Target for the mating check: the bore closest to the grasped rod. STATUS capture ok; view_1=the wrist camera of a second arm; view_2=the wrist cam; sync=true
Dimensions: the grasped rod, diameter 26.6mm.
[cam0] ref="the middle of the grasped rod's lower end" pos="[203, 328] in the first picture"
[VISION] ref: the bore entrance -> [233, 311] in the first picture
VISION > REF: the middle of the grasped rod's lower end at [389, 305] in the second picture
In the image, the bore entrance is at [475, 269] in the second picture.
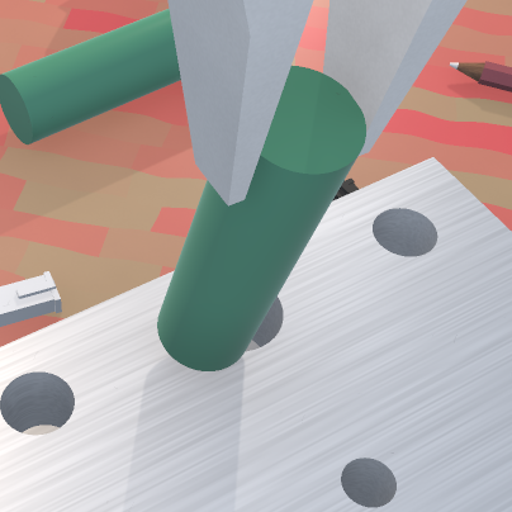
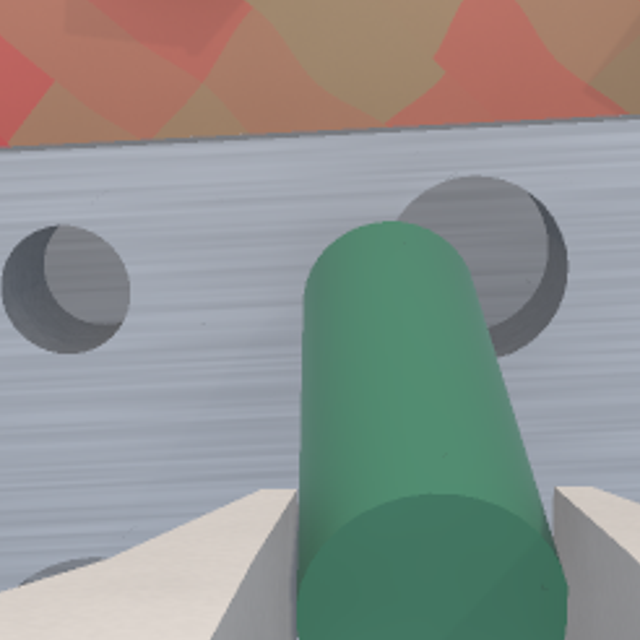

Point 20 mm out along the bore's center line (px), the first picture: [241, 267]
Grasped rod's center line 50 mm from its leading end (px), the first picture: [249, 230]
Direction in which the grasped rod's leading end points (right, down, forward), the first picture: [-0.16, 0.41, 0.90]
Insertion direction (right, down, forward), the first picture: [-0.03, 0.55, 0.84]
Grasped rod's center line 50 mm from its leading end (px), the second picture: [409, 443]
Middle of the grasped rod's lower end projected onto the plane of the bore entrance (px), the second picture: [389, 300]
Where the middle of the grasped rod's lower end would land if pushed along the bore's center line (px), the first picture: [202, 339]
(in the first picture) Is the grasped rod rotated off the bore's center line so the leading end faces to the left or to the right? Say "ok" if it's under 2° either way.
Left
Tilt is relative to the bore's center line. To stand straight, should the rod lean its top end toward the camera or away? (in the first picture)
away
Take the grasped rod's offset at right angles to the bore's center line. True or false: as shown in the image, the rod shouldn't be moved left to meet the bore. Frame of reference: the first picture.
True
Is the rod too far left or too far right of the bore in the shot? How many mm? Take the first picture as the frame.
Left, 8 mm
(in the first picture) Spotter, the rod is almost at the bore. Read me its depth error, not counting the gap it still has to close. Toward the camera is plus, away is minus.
+12 mm
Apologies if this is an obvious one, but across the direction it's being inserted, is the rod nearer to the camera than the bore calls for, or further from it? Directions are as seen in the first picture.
nearer
